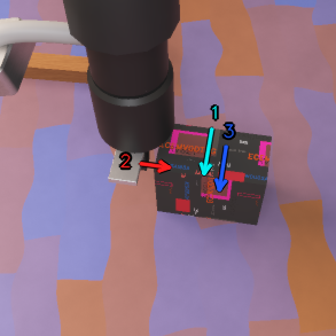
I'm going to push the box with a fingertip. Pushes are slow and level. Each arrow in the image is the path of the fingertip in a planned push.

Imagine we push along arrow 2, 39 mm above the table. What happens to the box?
It slides along with almost no turn.

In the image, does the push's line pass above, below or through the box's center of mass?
Through it

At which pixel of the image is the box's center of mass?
(212, 175)

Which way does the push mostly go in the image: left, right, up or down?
right

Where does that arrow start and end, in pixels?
From (141, 163) to (168, 167)
